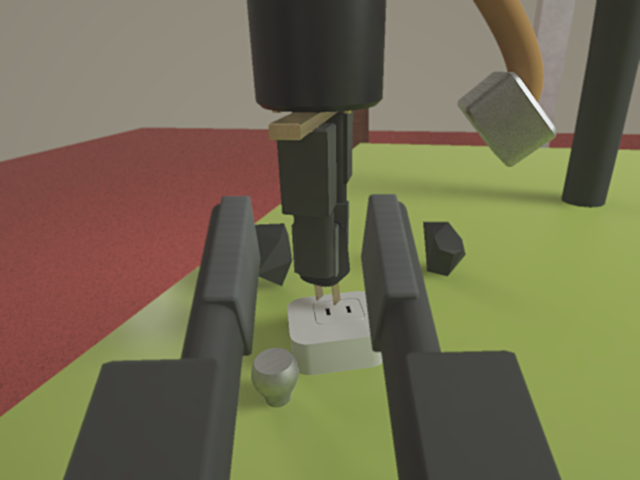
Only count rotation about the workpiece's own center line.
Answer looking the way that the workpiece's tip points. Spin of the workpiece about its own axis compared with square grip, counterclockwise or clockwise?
Clockwise
